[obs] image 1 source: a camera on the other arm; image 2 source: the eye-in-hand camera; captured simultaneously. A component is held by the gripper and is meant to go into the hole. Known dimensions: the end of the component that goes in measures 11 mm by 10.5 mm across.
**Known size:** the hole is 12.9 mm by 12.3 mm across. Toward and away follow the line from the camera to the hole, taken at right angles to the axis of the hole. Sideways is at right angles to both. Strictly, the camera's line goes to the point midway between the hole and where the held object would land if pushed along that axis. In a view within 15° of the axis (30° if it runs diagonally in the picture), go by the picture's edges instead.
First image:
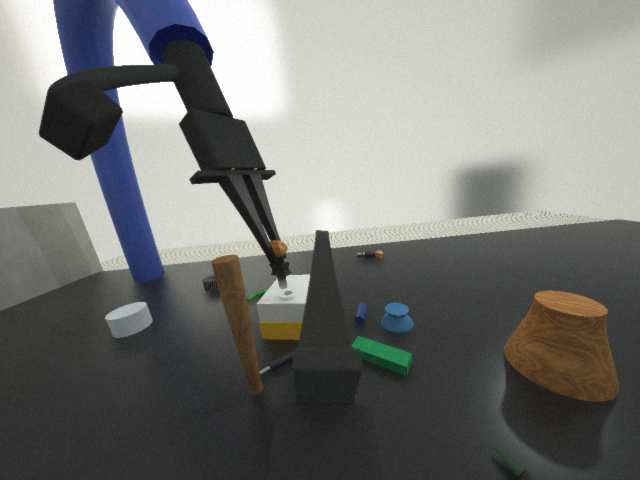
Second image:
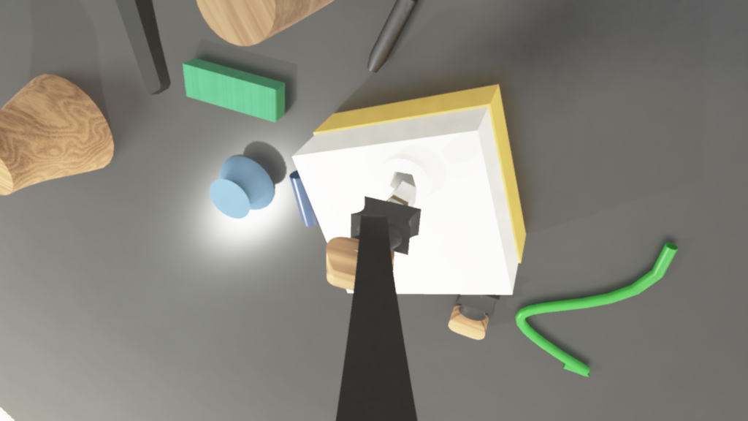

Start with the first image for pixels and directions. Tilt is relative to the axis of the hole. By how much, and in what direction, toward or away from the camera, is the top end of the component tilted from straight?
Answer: 2° toward the camera
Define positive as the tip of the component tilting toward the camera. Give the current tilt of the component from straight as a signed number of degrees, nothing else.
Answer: -2
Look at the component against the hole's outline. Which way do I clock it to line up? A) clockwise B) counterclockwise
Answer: B
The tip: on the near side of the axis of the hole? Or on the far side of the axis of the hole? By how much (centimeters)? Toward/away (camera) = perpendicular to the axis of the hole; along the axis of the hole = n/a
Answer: 0.15 cm to the far side
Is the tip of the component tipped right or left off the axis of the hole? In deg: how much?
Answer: 1 degree right
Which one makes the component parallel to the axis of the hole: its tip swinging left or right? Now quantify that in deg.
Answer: 1 degree left
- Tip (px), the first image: (283, 287)
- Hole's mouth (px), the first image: (287, 292)
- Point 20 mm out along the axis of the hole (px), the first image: (285, 278)
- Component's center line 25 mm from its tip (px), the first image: (280, 269)
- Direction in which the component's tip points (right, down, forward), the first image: [0.12, 0.94, 0.31]
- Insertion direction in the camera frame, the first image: [0.11, 0.95, 0.28]
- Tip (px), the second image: (406, 192)
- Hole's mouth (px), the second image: (403, 183)
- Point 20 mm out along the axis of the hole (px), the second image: (388, 208)
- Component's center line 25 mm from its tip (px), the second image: (386, 223)
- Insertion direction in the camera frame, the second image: [0.34, -0.53, 0.77]
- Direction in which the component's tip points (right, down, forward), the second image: [0.35, -0.50, 0.79]
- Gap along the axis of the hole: 0.82 cm
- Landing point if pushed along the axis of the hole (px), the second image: (411, 183)
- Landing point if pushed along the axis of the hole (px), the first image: (284, 293)
